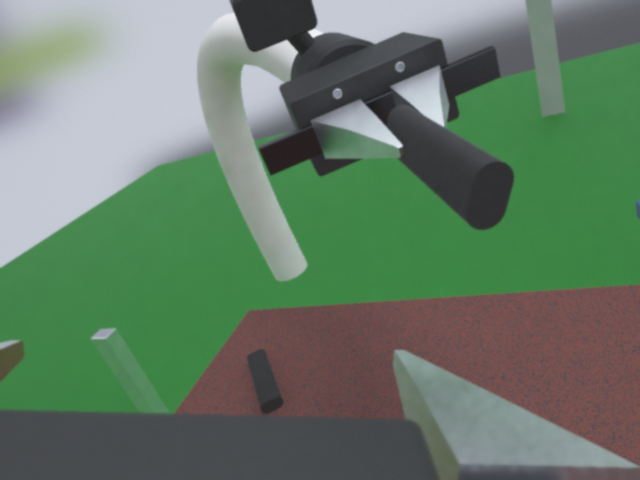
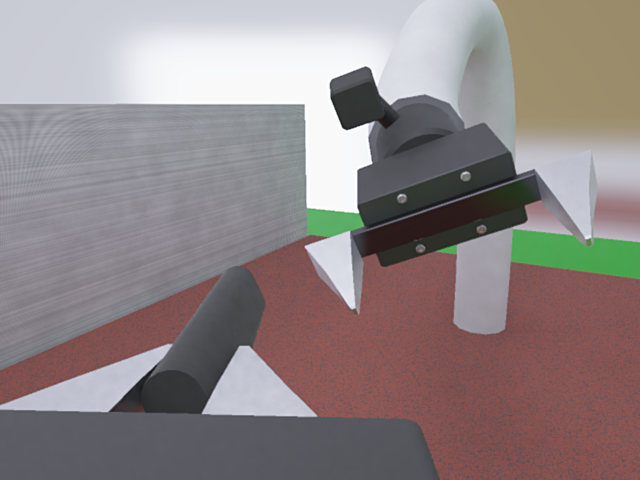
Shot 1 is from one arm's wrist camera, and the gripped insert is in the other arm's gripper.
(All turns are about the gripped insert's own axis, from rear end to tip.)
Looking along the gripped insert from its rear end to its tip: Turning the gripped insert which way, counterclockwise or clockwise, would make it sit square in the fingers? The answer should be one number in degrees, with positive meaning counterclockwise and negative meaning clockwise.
-26
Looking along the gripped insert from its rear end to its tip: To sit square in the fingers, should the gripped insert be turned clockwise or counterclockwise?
Clockwise
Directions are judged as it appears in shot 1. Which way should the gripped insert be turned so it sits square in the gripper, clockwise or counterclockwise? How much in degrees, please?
Counterclockwise, 26°
